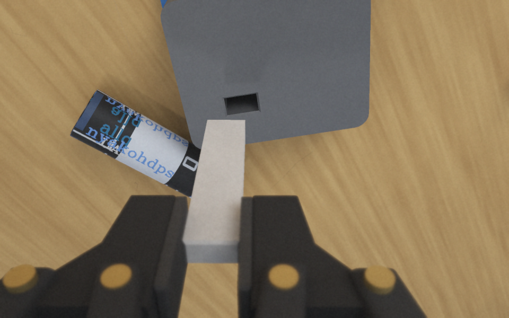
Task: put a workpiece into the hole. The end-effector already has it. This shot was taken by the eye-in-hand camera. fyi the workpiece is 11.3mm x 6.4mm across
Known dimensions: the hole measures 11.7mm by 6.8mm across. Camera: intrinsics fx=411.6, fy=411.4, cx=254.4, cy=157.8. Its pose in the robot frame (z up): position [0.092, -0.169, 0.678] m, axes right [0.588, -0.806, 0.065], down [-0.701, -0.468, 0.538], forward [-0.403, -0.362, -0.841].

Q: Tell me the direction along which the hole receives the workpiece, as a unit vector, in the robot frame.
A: [0.00, 0.00, -1.00]

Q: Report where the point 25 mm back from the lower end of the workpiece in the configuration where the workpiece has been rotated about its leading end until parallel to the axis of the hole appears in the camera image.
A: (227, 175)

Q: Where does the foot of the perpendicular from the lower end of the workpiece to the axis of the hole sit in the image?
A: (244, 138)

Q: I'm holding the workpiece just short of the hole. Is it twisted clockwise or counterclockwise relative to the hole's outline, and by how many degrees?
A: Clockwise, 8 degrees.

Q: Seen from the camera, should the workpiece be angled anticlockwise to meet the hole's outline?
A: Yes

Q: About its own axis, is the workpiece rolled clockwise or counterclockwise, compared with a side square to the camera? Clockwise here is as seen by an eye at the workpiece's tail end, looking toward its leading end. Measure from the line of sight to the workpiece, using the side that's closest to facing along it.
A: counterclockwise

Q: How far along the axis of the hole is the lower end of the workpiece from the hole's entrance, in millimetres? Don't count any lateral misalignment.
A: 24.4 mm

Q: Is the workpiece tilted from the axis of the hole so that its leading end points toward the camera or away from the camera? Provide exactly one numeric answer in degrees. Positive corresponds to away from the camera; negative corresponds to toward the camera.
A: 0

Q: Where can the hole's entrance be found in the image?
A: (241, 105)

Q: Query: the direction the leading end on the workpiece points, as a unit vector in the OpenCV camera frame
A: [0.00, -0.55, 0.84]

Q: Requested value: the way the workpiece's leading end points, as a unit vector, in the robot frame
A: [0.05, -0.05, -1.00]

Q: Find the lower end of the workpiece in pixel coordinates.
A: (226, 128)

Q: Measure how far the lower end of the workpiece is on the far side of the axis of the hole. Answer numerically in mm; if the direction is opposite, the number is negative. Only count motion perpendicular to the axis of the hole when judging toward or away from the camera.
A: -4.0

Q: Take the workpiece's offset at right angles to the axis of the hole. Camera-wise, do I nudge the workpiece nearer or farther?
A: farther

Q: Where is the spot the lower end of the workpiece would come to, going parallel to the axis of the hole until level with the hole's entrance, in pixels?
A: (226, 95)

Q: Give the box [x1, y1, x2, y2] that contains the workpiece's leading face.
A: [209, 120, 243, 135]

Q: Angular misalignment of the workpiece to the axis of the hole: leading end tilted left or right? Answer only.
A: right

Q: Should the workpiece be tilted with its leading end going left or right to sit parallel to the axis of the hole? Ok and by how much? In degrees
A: 4° left

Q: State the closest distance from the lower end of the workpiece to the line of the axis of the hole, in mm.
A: 6.7

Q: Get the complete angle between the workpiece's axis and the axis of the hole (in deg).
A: 4
